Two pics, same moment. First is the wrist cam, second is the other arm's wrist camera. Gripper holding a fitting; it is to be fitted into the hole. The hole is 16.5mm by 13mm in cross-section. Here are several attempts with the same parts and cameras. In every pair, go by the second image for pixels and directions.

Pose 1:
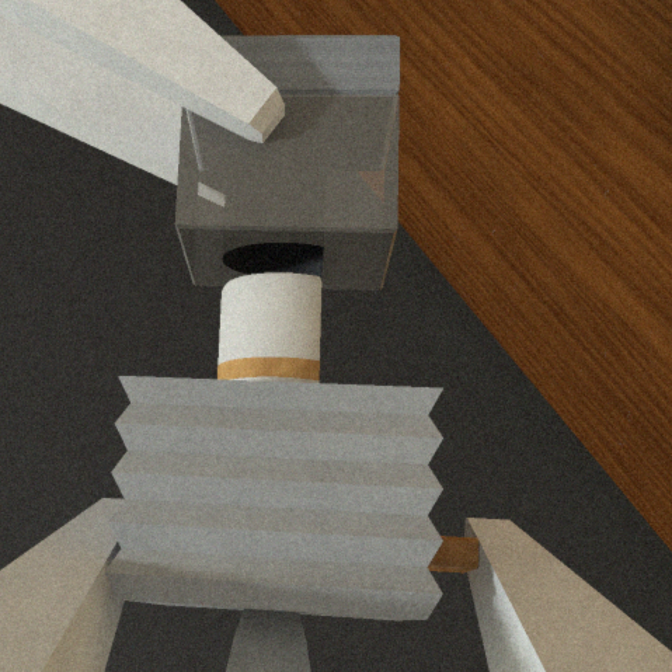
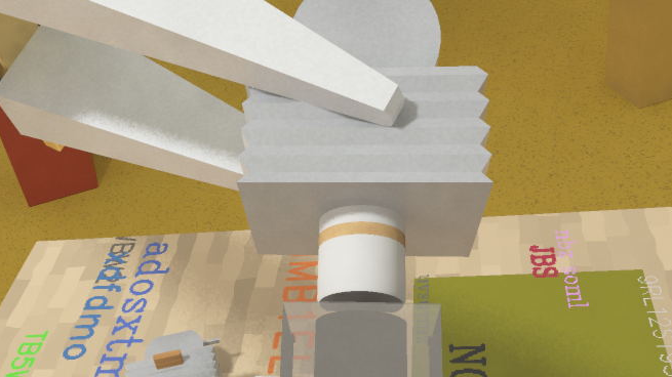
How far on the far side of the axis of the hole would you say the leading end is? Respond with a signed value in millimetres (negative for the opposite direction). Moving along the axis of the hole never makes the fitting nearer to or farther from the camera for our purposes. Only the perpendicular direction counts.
0.0

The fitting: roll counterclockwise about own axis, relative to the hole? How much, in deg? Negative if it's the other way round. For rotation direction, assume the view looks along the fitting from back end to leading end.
0

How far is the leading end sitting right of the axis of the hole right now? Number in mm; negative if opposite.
0.0

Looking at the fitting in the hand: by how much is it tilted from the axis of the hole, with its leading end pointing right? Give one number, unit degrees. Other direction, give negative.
0

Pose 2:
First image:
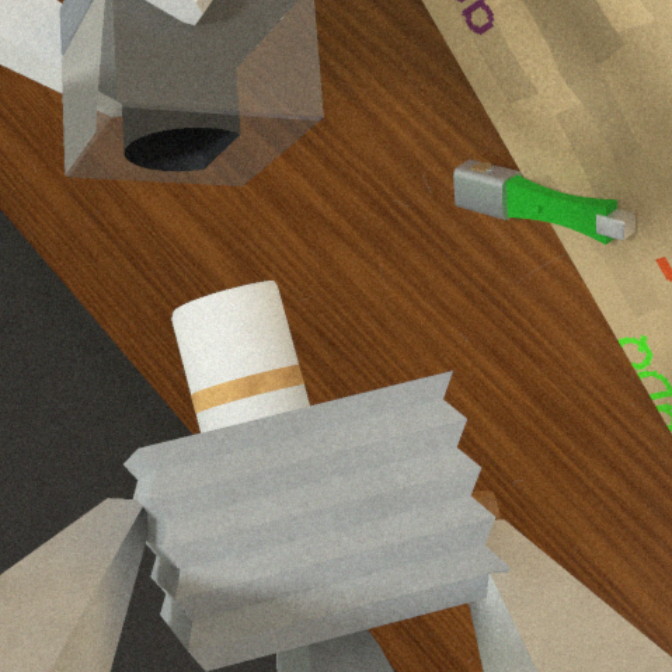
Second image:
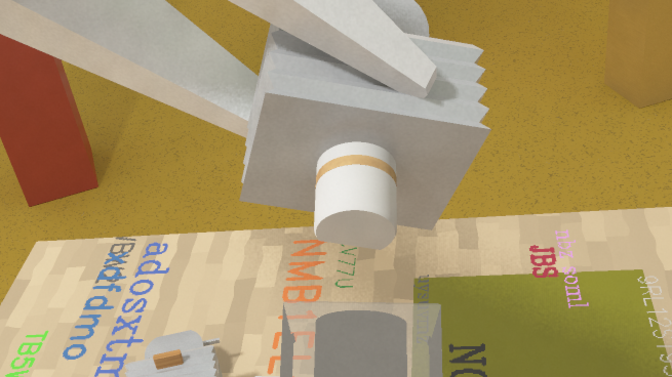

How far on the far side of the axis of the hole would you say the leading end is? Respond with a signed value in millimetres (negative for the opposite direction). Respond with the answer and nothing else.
4.5

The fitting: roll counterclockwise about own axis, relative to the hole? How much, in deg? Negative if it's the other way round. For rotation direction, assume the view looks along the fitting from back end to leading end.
14

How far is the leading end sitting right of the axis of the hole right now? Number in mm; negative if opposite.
-1.3

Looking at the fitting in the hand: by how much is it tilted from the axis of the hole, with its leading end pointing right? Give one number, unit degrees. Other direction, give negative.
0

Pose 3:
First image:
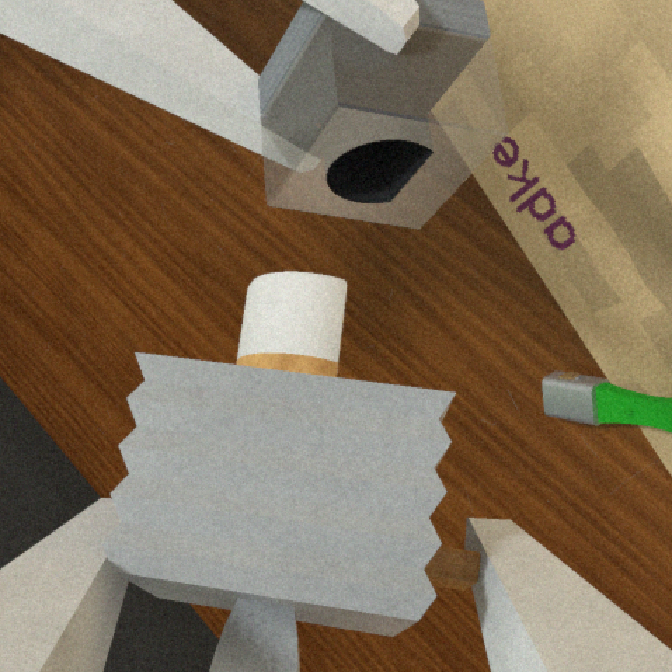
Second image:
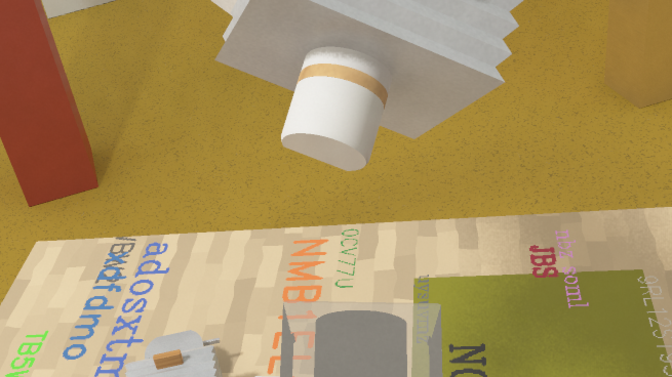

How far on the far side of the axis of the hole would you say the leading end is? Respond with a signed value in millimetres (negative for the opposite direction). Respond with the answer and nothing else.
-16.5

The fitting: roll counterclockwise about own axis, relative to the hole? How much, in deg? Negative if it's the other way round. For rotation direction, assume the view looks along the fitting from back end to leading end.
23

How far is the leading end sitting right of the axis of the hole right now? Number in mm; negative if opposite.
-7.2

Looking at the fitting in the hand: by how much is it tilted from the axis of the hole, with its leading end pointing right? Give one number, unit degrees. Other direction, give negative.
-14

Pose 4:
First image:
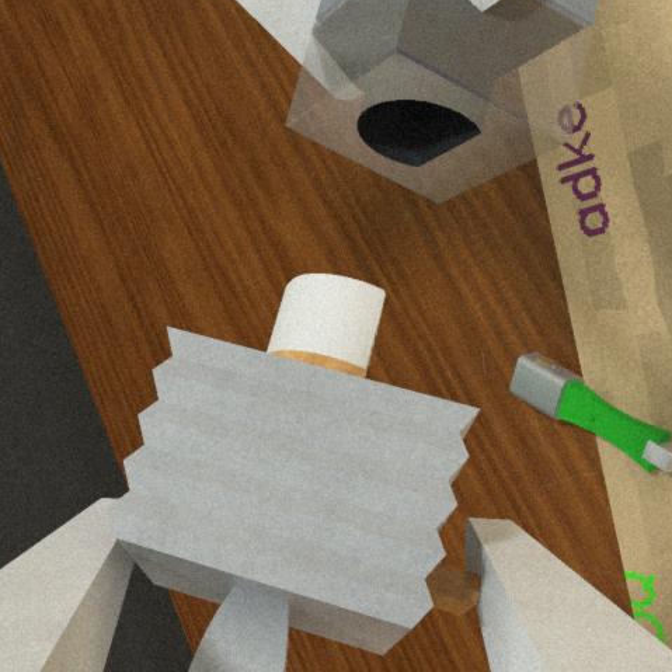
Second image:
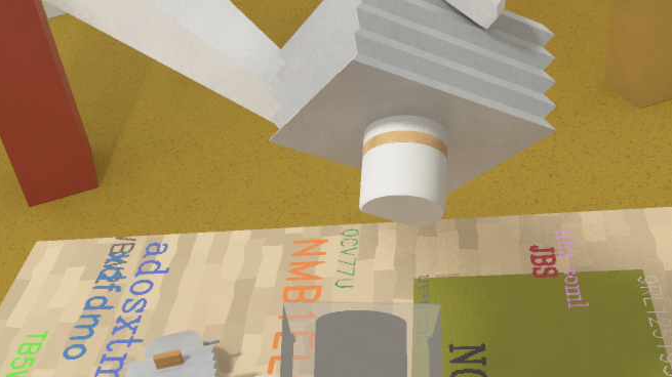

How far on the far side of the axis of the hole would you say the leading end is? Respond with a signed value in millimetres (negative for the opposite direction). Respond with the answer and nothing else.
-0.2

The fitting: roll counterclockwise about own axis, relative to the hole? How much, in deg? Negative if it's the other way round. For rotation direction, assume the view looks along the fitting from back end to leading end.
30

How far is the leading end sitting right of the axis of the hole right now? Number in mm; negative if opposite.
7.5

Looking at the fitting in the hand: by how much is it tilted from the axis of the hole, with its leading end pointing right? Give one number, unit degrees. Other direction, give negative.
-3
